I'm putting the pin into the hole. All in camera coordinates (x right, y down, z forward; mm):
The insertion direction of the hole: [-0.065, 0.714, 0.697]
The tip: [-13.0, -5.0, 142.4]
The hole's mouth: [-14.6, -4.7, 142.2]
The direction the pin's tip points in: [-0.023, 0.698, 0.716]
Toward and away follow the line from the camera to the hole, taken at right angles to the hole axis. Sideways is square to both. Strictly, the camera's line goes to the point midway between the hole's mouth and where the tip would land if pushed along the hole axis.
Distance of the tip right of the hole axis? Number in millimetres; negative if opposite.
2

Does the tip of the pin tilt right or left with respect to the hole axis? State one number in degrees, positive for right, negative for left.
2.5

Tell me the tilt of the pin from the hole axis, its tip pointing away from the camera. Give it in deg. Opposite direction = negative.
1.2

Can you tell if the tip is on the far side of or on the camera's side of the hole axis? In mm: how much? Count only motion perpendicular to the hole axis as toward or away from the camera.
0 mm
